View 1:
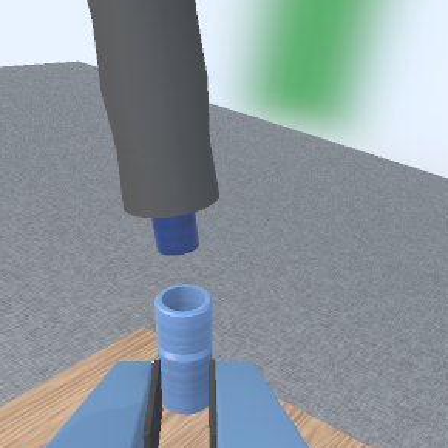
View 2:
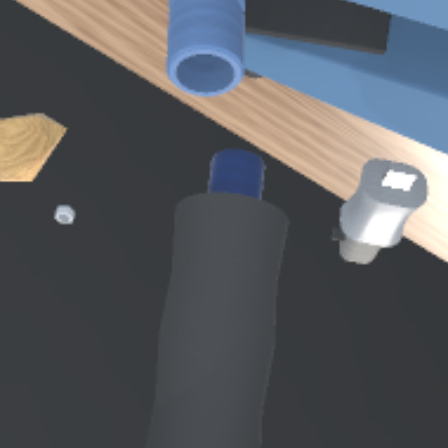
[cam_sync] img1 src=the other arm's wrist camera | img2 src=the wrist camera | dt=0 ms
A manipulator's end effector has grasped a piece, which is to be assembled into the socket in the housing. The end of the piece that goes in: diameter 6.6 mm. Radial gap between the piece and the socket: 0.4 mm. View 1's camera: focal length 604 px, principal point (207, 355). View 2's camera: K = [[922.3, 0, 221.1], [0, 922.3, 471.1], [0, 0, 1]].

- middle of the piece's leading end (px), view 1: (178, 247)
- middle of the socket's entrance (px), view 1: (183, 298)
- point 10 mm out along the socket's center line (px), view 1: (182, 245)
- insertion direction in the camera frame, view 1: [0.00, 0.79, 0.62]
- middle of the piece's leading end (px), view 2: (238, 161)
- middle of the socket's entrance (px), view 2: (205, 73)
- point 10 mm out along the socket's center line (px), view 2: (203, 144)
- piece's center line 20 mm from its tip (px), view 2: (219, 317)
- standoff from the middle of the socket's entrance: 12.1 mm
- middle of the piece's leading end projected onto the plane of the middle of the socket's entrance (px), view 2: (240, 77)
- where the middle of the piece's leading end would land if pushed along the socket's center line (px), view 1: (180, 313)

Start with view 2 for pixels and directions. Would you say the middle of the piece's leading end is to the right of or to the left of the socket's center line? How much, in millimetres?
4.4 mm right

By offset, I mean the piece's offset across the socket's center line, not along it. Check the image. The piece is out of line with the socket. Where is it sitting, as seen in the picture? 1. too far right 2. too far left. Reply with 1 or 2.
1

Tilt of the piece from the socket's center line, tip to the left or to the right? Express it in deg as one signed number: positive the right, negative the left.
6

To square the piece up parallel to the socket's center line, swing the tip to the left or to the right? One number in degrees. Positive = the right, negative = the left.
-6

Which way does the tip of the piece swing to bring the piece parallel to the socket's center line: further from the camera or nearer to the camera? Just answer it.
further

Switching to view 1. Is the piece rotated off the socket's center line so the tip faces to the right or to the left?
right

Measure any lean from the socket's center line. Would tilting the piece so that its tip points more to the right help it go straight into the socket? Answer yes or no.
no

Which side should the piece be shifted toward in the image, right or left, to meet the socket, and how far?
Right, 0.6 mm

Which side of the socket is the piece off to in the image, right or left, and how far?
Left, 0.6 mm
